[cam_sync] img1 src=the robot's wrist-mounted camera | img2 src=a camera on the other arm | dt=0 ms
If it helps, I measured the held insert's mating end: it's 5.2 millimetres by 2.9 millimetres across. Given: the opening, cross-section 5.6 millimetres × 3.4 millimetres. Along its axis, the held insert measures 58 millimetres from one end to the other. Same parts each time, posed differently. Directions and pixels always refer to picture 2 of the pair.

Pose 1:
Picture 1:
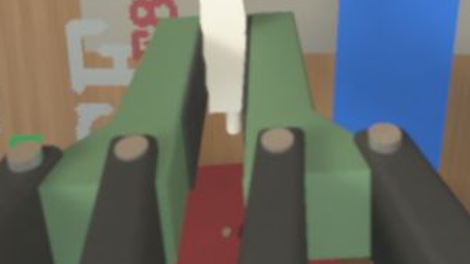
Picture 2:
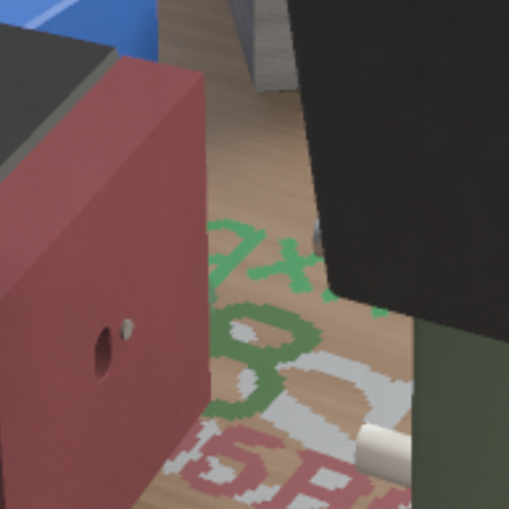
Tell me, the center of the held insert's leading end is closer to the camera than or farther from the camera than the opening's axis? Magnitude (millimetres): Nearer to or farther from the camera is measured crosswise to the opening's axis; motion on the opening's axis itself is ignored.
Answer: Farther, 2.3 mm
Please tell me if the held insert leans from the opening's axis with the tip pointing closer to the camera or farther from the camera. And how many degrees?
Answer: Farther, 1.2°
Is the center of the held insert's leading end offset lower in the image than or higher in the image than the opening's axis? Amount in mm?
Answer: Lower, 2.1 mm
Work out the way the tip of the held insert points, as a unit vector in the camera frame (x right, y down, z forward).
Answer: [-0.86, -0.22, 0.46]

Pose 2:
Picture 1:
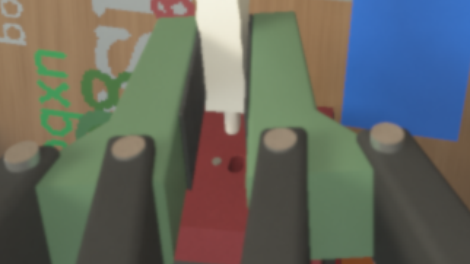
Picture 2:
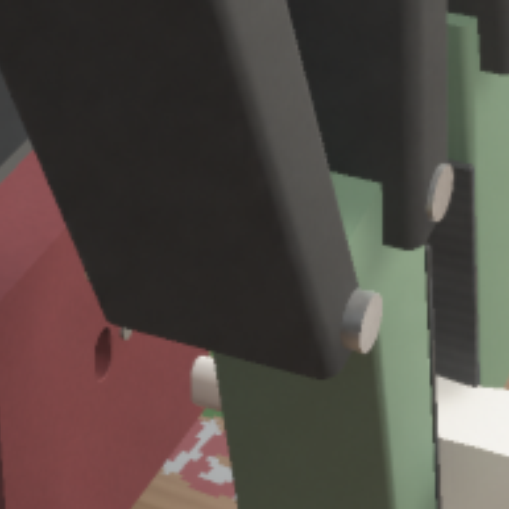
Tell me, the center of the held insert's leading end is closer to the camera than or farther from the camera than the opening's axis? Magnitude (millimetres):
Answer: 0.0 mm
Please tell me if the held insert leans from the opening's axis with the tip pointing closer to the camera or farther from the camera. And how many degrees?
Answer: Closer, 0.1°
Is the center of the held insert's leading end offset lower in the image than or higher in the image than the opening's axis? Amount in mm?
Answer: 0.0 mm
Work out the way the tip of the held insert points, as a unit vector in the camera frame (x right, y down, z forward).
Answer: [-0.88, -0.20, 0.44]

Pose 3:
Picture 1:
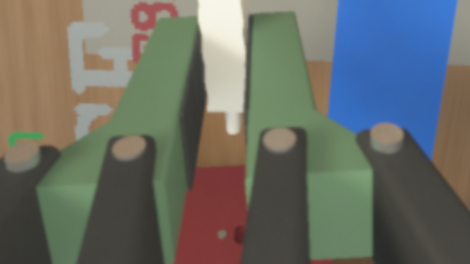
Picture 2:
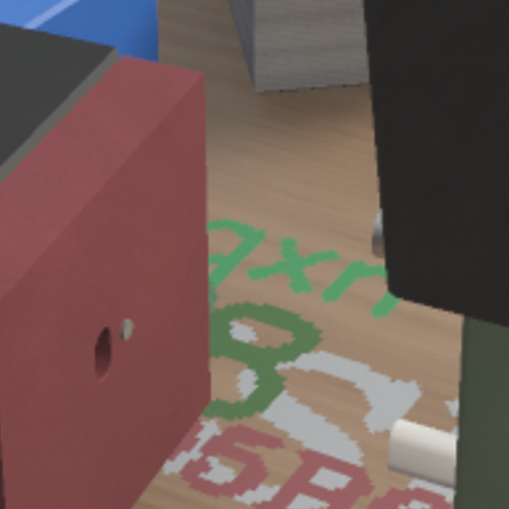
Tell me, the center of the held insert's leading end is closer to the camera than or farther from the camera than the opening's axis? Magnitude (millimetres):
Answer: Farther, 0.5 mm
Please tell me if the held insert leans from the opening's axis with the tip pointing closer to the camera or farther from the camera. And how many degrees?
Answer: Closer, 0.7°
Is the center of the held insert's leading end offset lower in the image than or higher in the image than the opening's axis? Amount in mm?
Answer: Lower, 1.0 mm
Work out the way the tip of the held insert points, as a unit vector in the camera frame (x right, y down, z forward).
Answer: [-0.88, -0.22, 0.43]

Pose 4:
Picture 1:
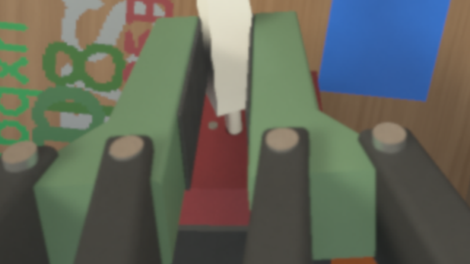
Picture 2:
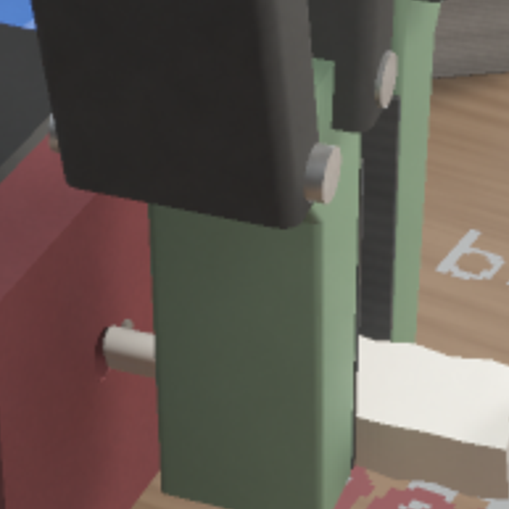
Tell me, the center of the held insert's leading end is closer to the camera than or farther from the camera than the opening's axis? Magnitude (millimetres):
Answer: Closer, 0.8 mm
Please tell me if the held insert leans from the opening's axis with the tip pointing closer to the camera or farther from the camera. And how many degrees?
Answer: Closer, 3.9°
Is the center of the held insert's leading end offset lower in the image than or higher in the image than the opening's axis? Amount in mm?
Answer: Higher, 0.9 mm
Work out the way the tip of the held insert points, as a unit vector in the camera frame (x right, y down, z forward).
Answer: [-0.91, -0.17, 0.37]

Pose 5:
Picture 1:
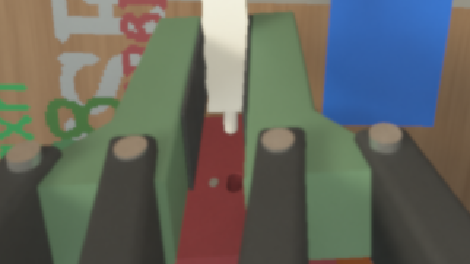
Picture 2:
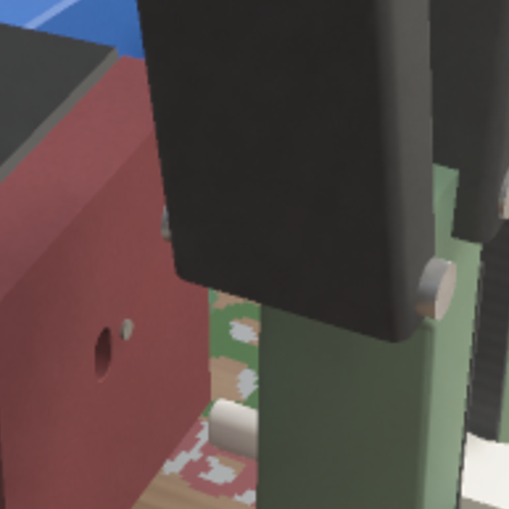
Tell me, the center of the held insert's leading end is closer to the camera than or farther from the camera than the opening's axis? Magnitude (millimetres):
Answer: Farther, 2.8 mm
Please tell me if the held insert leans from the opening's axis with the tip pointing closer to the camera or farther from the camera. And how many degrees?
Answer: Farther, 1.5°
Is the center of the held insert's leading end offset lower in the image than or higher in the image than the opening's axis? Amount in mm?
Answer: Lower, 3.4 mm
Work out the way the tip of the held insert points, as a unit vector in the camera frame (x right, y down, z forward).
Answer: [-0.85, -0.24, 0.47]
